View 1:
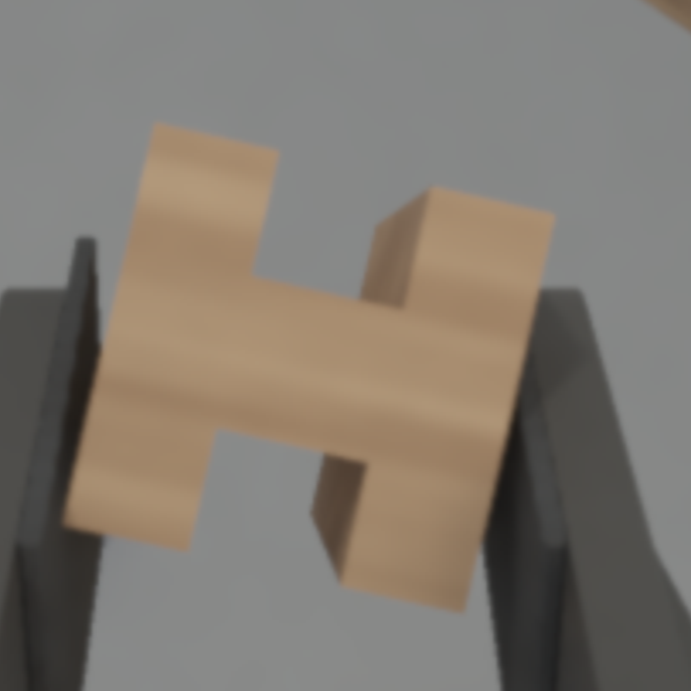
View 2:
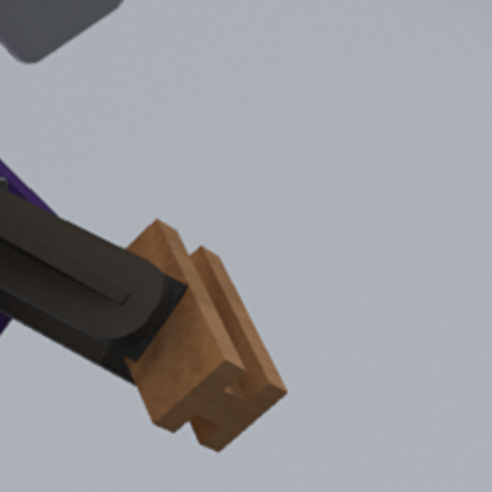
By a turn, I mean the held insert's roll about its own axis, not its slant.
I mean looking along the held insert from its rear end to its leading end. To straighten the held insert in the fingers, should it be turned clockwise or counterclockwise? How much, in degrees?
13° counterclockwise
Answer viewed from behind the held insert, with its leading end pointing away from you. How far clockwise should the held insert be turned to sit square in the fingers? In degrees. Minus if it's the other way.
-13
